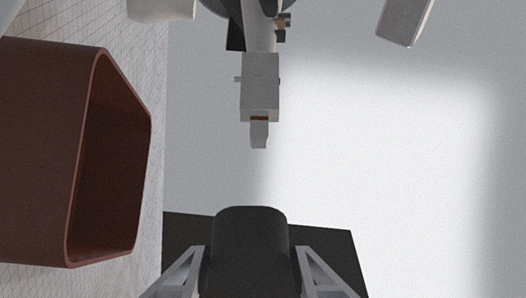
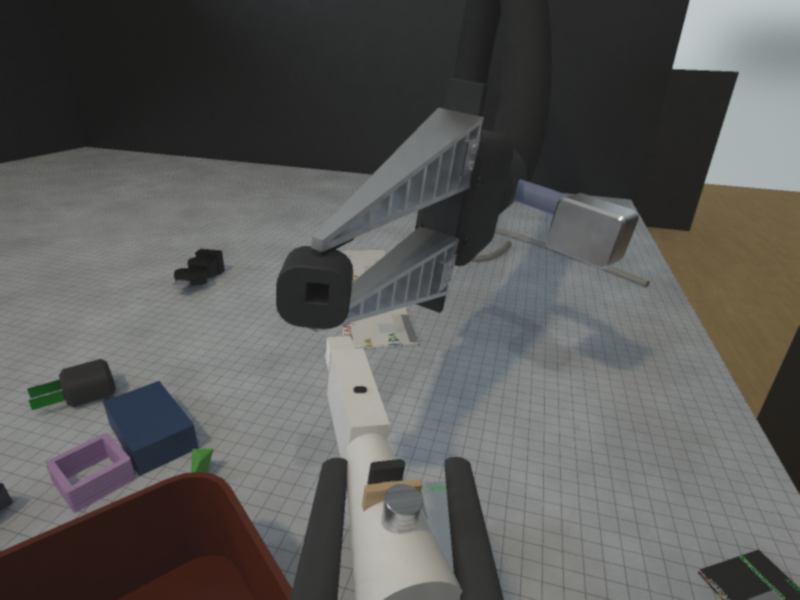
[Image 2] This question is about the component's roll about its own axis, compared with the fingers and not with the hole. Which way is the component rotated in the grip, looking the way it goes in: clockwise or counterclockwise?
clockwise
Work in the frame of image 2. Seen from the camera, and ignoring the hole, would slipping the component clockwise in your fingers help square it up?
No
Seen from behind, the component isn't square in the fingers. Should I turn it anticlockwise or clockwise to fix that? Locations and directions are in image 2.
anticlockwise
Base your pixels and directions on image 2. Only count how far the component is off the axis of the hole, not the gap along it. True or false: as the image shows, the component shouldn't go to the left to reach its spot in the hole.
False
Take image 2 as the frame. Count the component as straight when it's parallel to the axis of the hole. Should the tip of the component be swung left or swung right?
It should be swung right.
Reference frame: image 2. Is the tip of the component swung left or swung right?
It's swung left.
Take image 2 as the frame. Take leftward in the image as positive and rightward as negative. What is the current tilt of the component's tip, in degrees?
14°
